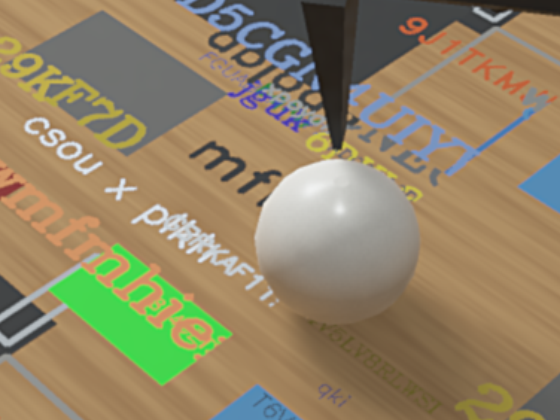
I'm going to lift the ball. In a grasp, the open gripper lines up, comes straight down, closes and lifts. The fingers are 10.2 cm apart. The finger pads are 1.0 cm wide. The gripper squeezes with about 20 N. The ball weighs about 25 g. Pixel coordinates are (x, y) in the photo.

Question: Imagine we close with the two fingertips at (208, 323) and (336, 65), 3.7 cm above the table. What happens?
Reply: It slips out as the fingers close.
